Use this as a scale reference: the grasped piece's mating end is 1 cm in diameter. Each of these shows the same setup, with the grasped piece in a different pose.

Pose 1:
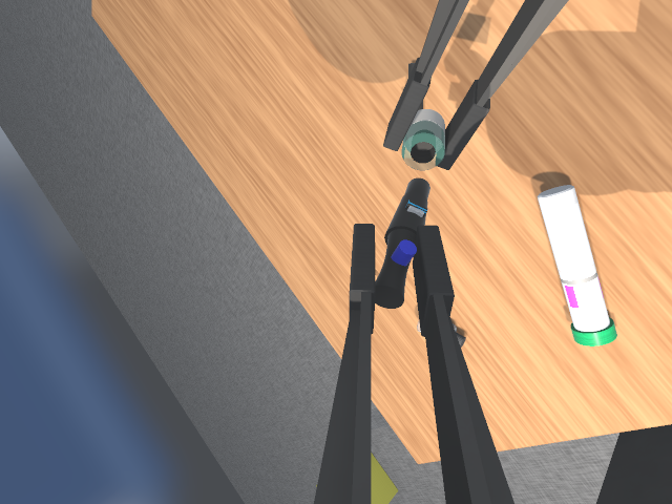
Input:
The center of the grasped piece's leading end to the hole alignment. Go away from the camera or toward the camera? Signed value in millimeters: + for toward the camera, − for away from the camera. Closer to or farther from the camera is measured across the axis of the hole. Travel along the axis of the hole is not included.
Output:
+5.2
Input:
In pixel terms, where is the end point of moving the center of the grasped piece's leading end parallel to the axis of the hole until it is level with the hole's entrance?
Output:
(421, 162)

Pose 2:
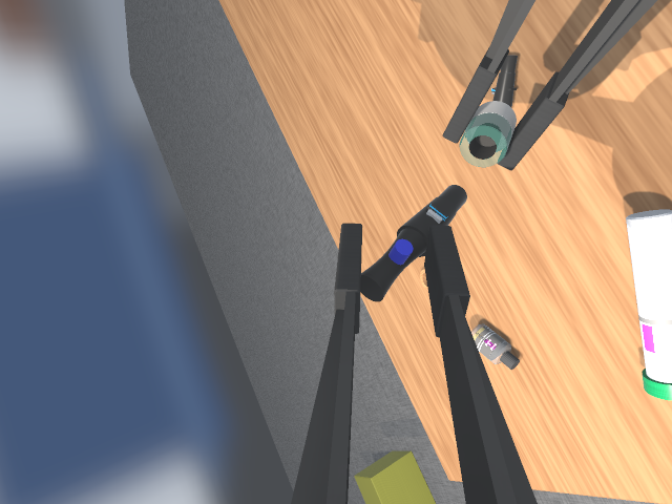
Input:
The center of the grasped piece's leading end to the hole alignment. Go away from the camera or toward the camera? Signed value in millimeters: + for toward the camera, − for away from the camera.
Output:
+13.8
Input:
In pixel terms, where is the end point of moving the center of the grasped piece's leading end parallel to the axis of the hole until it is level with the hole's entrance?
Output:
(466, 171)

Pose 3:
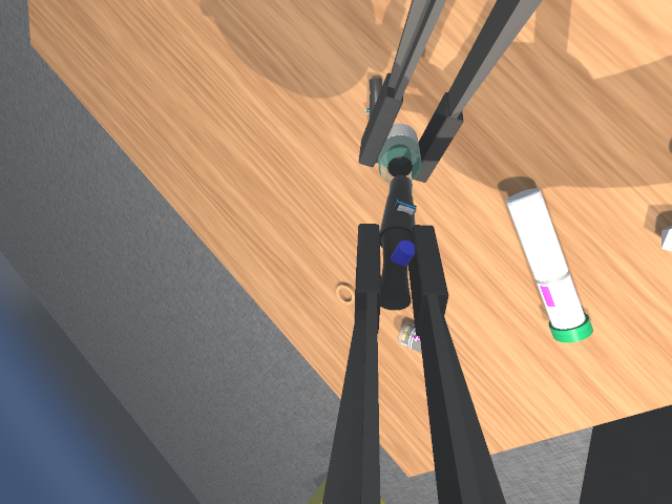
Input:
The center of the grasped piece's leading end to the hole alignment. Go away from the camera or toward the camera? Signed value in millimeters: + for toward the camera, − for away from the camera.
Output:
+1.5
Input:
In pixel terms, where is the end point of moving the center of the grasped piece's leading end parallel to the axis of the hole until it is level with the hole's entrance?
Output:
(399, 170)

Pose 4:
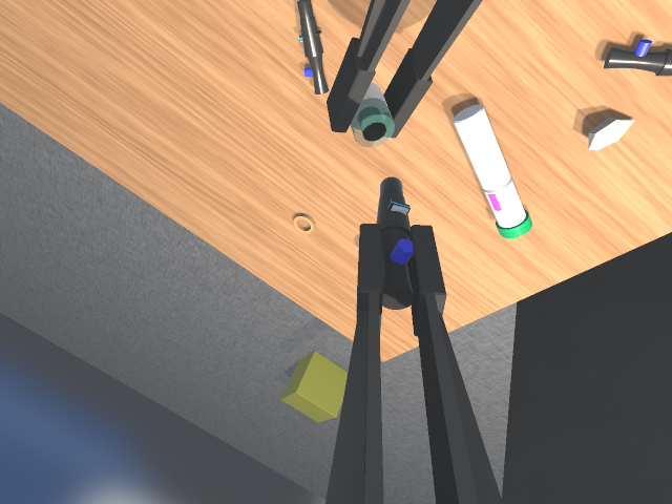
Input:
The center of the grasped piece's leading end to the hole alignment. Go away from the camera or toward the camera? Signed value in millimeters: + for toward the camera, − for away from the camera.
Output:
+4.7
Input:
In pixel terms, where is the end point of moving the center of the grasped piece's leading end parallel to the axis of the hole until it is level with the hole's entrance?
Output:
(374, 139)

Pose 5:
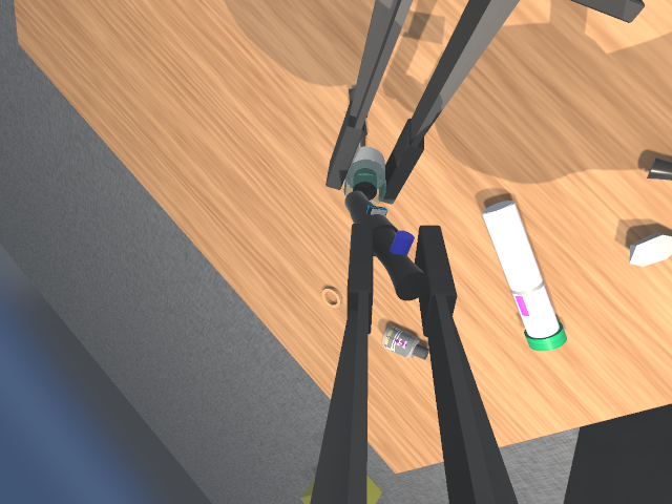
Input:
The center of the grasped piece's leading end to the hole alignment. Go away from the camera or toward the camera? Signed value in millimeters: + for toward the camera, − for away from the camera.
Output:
-0.9
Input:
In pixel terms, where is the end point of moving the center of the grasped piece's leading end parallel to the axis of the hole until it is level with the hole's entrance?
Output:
(355, 189)

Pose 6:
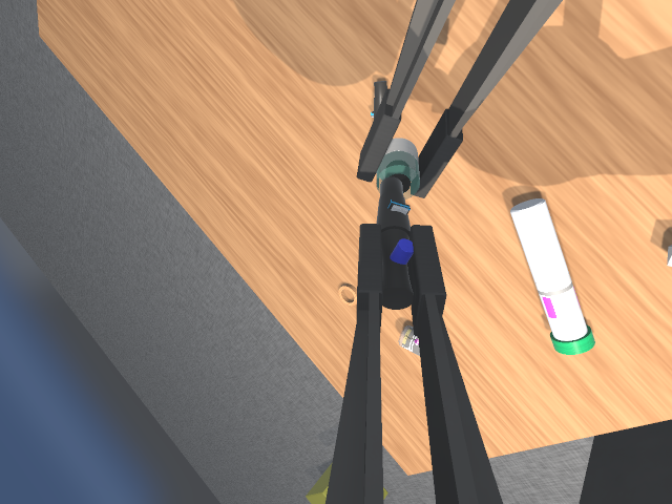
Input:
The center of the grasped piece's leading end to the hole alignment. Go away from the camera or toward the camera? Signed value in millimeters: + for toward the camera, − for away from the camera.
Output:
-1.8
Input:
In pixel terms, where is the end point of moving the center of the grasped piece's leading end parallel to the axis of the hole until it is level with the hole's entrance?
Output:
(391, 181)

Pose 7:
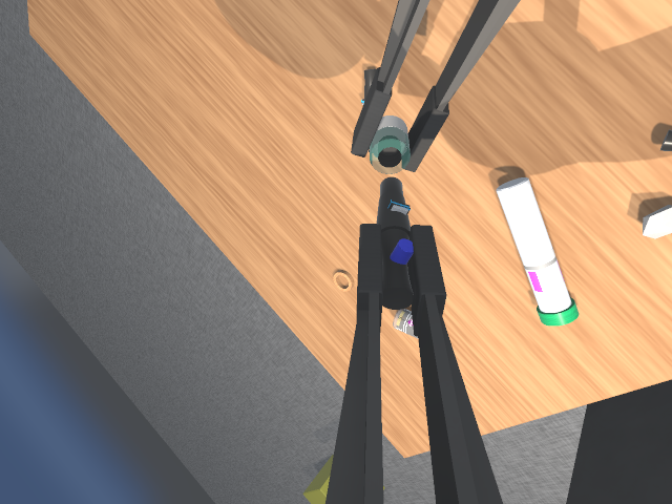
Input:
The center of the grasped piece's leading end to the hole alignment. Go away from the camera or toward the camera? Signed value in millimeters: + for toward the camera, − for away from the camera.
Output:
0.0
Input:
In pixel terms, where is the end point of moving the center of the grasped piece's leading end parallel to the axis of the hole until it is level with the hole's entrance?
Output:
(389, 157)

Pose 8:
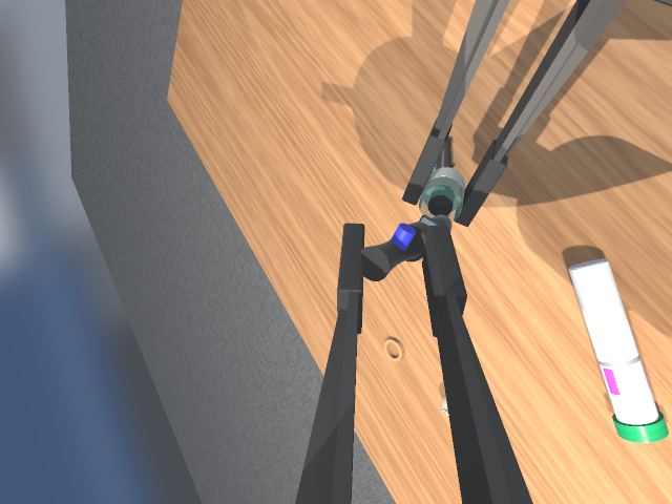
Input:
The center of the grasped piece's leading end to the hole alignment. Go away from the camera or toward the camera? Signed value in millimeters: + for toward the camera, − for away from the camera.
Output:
+4.8
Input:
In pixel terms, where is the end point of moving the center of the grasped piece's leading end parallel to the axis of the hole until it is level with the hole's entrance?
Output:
(443, 216)
